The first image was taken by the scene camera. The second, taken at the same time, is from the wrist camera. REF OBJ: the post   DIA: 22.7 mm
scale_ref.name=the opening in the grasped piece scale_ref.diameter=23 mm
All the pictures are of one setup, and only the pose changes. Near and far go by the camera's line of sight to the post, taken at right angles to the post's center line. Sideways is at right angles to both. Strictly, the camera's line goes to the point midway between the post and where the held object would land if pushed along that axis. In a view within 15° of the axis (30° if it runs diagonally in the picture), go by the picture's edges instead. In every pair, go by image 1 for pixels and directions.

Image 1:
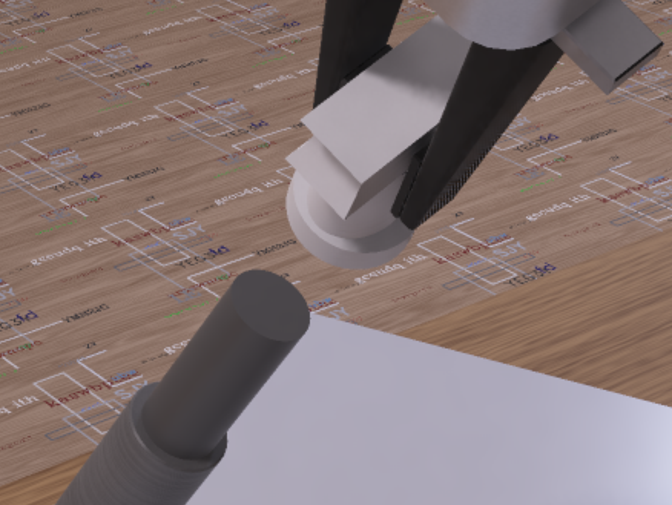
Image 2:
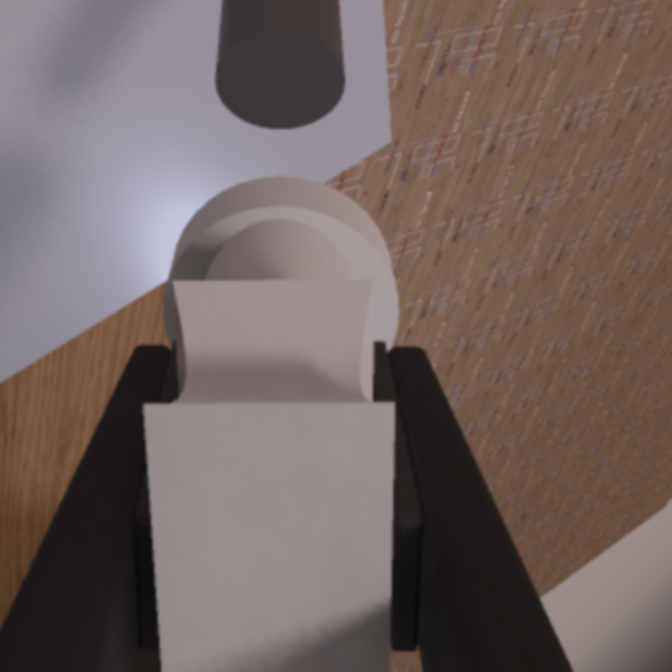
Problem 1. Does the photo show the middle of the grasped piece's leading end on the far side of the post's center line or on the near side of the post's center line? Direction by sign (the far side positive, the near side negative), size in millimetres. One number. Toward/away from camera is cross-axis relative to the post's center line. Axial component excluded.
6.5
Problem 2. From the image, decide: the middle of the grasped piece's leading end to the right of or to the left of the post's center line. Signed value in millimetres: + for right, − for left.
1.4
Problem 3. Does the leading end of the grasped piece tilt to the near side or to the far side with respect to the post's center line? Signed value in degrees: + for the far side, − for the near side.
23
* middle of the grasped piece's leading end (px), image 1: [351, 209]
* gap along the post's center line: 35.9 mm

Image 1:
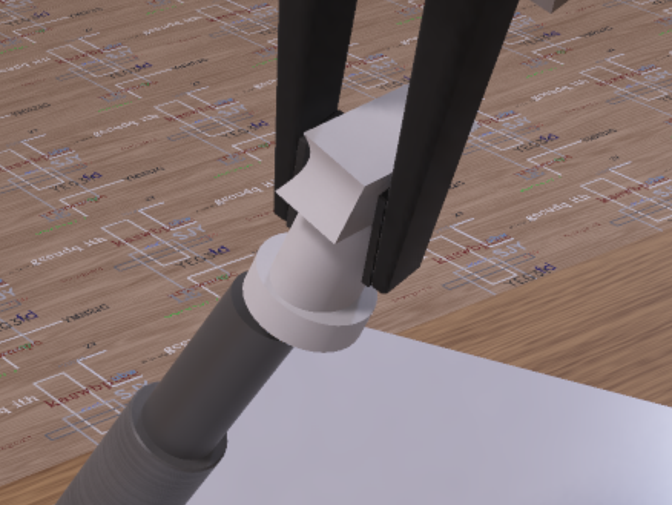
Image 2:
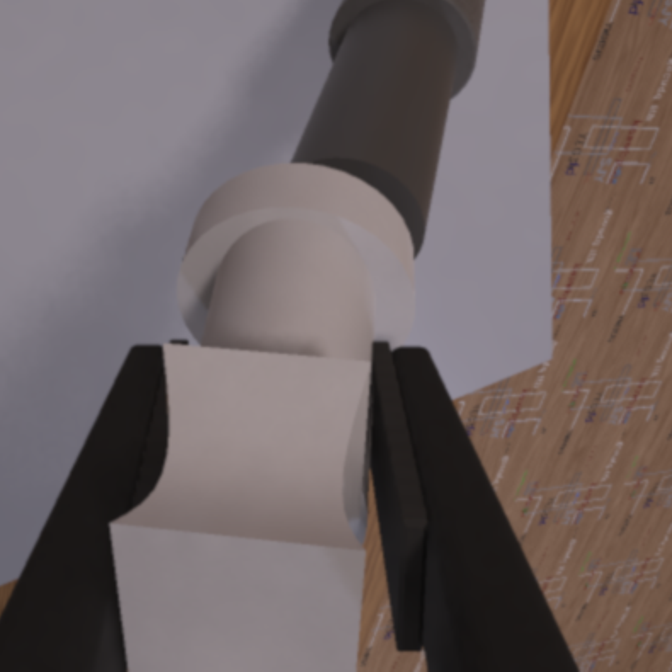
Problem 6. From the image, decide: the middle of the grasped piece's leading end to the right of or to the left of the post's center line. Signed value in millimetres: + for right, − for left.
6.5
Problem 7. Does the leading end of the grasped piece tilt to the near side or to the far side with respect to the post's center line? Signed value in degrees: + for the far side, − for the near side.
-2
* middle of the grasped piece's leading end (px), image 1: [302, 305]
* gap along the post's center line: 5.2 mm
